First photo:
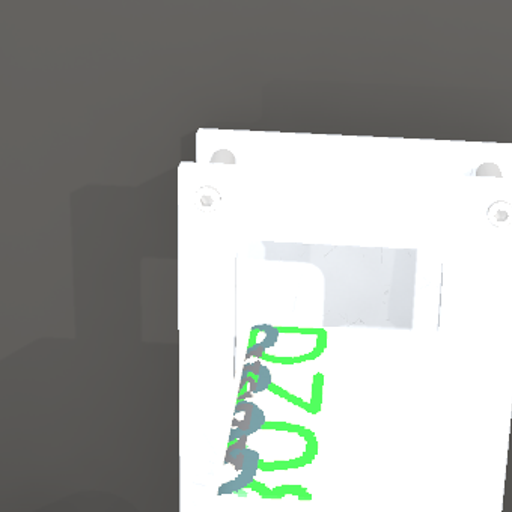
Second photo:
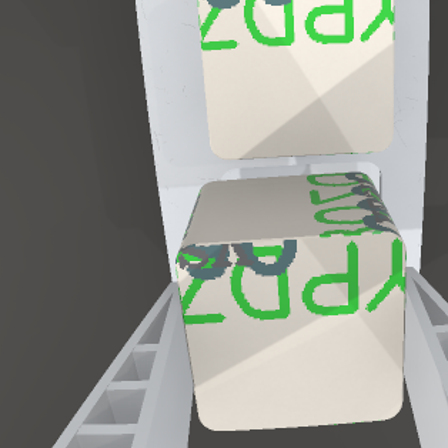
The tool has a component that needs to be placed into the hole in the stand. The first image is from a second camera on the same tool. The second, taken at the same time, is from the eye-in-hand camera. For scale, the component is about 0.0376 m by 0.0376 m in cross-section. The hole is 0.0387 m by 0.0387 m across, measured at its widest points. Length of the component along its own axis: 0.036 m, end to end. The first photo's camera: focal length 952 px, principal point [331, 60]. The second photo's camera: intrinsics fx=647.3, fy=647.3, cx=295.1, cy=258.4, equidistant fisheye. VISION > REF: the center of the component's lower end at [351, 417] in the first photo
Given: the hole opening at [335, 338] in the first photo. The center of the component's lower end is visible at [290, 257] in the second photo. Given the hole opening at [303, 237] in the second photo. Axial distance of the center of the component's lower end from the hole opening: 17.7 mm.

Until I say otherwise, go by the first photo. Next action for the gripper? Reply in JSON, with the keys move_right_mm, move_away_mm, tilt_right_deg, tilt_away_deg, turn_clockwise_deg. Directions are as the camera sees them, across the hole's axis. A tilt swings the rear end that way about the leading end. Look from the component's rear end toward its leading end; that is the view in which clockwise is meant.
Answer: {"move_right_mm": -3.7, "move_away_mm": -4.4, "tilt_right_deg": 0, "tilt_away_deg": -6, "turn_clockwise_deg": 1}
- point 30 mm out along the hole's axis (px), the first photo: [328, 440]
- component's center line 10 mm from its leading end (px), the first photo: [350, 461]
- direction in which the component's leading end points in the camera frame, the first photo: [0.05, -0.36, 0.93]
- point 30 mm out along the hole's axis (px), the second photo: [310, 304]
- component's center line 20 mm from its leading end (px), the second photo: [293, 298]
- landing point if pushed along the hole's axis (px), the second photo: [288, 222]
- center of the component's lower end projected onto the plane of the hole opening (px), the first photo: [353, 359]

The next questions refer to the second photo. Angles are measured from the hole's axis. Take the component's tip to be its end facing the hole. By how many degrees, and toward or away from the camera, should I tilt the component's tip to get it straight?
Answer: 6.3 degrees, toward the camera.
